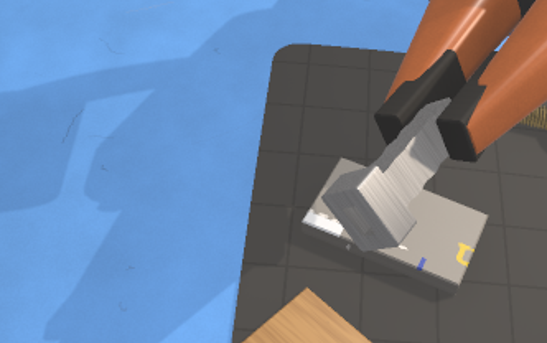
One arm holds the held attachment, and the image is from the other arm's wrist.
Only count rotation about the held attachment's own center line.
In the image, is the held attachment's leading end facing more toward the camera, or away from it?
Toward
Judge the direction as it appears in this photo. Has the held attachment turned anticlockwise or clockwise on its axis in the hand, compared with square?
Anticlockwise
